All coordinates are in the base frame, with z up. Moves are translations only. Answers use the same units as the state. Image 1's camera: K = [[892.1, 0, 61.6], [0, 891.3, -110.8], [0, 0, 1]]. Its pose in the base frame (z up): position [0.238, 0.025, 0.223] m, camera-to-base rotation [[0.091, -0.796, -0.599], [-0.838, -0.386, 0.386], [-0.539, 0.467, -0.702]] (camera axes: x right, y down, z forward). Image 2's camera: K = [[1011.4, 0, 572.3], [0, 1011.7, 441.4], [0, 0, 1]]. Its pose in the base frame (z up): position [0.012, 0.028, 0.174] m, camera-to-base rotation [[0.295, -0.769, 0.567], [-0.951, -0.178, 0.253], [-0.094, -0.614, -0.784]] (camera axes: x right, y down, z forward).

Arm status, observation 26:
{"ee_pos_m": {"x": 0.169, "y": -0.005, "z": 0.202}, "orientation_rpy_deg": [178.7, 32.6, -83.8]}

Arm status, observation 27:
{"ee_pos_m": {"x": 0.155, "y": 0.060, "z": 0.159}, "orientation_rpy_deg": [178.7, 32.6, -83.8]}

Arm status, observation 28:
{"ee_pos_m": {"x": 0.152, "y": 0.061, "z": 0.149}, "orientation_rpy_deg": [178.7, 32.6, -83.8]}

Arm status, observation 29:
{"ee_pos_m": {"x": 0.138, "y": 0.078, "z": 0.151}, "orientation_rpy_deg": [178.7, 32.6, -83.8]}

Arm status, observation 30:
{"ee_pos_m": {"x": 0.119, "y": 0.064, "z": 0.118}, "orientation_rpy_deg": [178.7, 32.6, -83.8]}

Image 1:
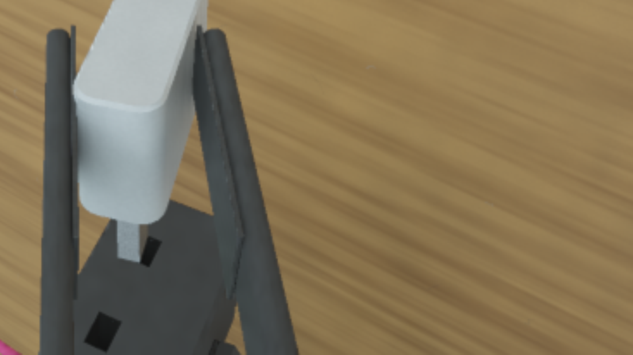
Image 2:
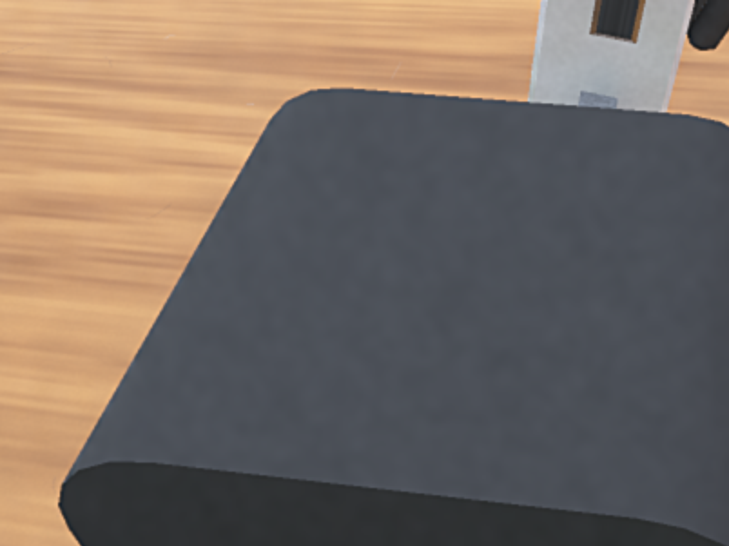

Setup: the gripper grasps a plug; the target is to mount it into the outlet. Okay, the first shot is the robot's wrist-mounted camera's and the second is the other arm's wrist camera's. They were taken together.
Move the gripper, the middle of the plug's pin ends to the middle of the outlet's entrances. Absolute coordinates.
{"x": 0.088, "y": 0.064, "z": 0.119}
